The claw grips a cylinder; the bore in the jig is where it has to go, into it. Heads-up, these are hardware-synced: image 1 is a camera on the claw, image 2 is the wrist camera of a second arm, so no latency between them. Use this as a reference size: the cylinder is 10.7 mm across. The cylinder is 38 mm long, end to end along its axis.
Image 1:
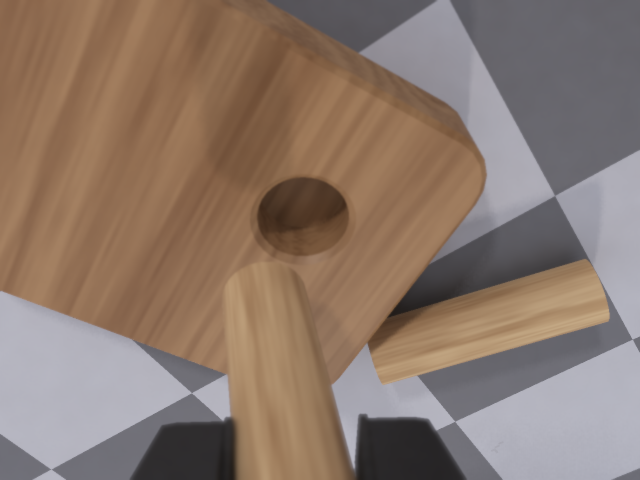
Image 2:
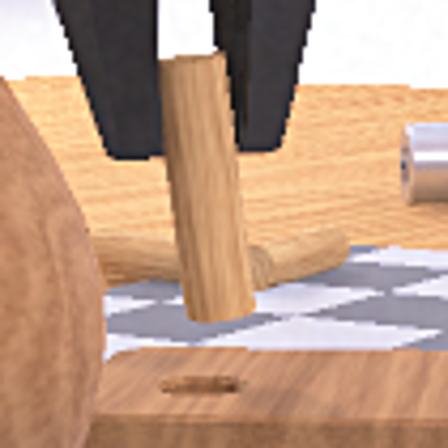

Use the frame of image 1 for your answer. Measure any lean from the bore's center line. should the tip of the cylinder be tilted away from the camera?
no
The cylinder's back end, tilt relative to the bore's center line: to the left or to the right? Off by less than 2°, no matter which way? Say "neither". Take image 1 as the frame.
right
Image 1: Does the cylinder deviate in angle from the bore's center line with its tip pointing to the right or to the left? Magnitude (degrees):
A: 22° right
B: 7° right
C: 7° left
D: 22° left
C
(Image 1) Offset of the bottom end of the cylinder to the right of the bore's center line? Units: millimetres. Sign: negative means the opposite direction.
-5
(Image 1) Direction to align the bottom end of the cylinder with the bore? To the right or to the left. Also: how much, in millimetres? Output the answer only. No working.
right, 5 mm
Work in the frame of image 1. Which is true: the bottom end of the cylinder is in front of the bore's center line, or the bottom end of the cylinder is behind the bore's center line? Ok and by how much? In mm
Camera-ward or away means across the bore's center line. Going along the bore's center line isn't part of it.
behind, 5 mm
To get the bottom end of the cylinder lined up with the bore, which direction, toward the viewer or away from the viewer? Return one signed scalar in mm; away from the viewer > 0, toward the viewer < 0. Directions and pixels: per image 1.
-5
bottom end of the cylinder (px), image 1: (264, 297)
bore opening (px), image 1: (303, 221)
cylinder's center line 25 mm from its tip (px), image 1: (289, 446)
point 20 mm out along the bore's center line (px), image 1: (306, 314)
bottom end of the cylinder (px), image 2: (221, 312)
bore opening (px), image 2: (201, 385)
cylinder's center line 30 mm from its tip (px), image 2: (194, 114)
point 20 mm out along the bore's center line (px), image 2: (198, 252)
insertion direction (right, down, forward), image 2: [0.02, 0.94, 0.34]
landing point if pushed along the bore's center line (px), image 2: (222, 376)
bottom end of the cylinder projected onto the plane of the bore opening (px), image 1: (266, 254)
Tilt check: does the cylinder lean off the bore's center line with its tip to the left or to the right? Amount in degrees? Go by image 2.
right, 6°
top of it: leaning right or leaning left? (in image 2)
left
